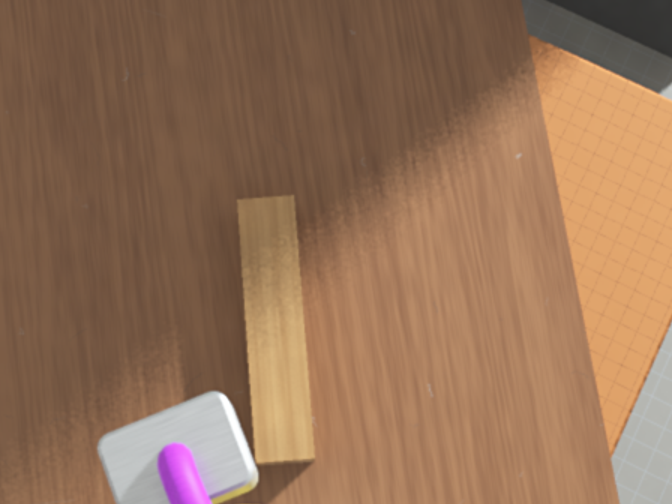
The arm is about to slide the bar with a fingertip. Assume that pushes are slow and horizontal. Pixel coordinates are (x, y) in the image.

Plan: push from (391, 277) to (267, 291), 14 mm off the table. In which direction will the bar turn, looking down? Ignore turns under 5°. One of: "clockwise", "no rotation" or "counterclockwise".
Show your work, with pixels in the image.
In the image, it goes mostly left.
The center of mass is at (275, 329).
The push's line passes above the center of mass.
Pushing left, above the center of mass, turns it counterclockwise.
Answer: counterclockwise
